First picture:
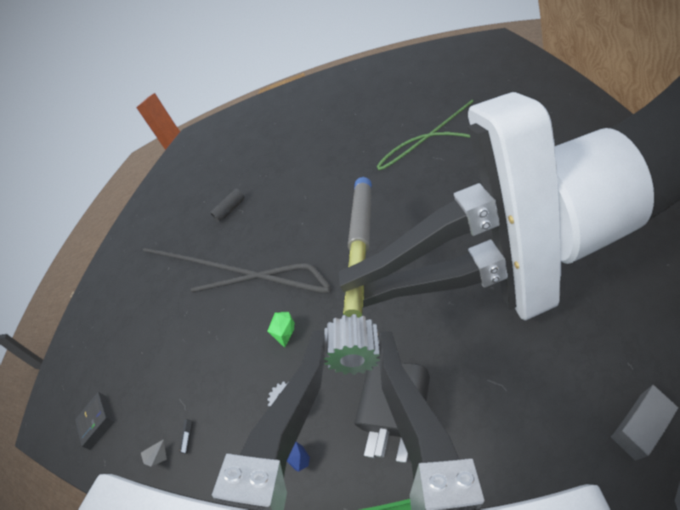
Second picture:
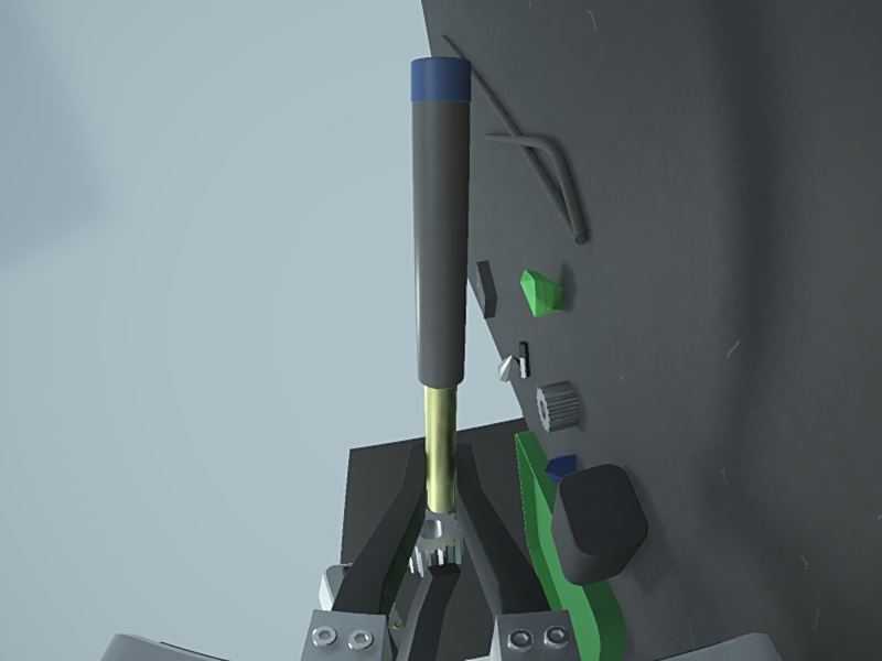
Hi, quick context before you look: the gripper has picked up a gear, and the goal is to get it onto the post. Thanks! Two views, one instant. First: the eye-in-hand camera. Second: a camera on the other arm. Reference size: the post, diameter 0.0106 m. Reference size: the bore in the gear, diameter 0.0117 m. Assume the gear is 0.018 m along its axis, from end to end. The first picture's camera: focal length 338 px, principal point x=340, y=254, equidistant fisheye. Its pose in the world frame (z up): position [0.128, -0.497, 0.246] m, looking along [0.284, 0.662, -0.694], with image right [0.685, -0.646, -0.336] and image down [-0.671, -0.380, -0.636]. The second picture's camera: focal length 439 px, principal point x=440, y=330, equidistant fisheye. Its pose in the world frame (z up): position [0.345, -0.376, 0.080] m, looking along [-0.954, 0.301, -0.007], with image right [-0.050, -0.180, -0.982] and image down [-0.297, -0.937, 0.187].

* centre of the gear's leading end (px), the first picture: x=351, y=331
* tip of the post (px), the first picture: x=352, y=315
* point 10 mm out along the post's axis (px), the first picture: x=351, y=329
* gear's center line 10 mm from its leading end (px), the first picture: x=351, y=347
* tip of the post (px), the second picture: x=440, y=503
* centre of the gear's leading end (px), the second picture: x=430, y=529
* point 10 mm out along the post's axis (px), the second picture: x=440, y=518
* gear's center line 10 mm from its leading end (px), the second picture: x=432, y=543
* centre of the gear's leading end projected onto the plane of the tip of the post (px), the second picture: x=430, y=507
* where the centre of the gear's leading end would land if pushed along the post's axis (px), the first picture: x=353, y=309
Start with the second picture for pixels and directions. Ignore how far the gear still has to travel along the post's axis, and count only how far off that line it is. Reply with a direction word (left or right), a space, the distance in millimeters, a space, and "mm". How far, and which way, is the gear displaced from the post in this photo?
left 4 mm
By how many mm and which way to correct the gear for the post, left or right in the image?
4 mm right
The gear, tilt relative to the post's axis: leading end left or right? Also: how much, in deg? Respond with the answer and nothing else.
3 degrees left
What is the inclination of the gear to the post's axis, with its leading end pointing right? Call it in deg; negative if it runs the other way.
-3
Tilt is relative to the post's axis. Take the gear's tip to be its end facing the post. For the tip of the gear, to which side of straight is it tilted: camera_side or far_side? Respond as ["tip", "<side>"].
["tip", "far_side"]
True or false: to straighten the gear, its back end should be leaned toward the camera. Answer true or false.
false
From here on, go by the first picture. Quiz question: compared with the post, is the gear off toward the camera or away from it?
Toward it
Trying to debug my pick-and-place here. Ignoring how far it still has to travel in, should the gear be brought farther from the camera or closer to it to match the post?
Farther
